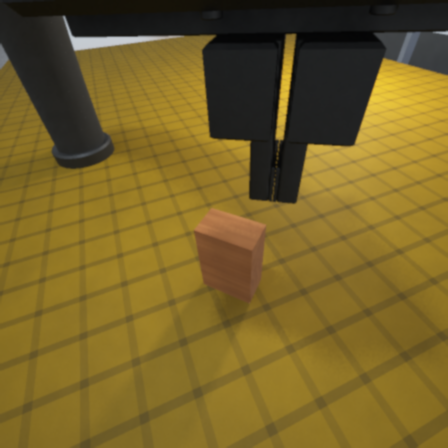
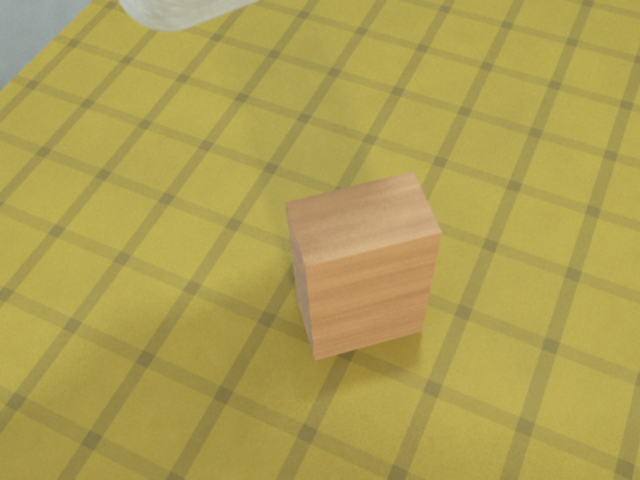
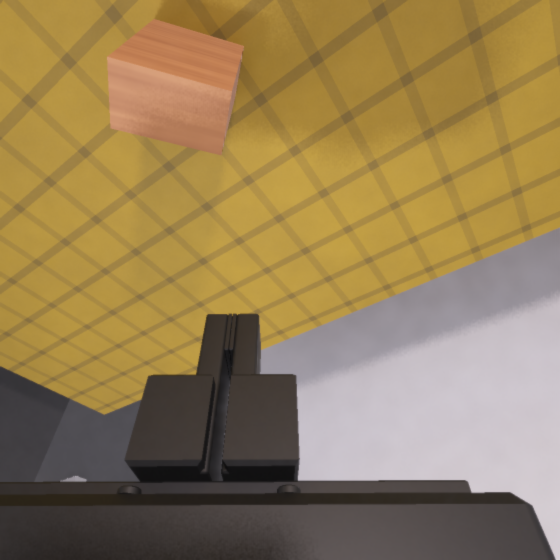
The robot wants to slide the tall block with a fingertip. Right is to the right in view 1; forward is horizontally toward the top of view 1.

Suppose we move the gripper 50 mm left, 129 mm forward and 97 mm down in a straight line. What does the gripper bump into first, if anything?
Nothing
